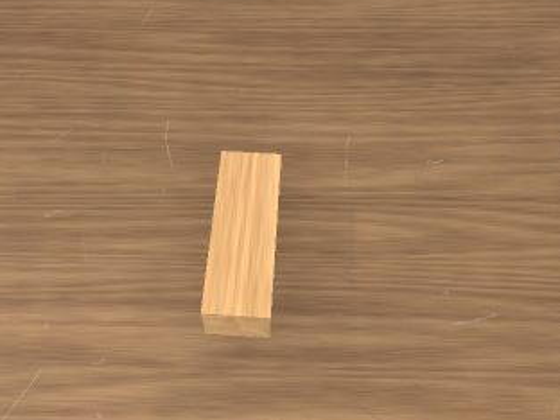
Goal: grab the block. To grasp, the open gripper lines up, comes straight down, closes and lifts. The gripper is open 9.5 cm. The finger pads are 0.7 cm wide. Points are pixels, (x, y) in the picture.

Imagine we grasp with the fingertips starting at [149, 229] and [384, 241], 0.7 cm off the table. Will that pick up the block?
Yes.
